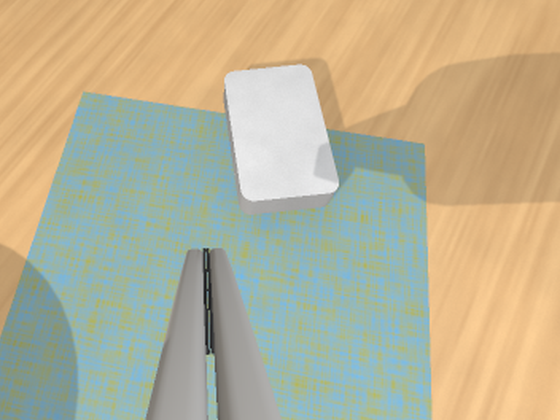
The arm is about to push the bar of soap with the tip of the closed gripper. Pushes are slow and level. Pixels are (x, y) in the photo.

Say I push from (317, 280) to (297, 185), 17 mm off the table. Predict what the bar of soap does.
It slides along with almost no turn.
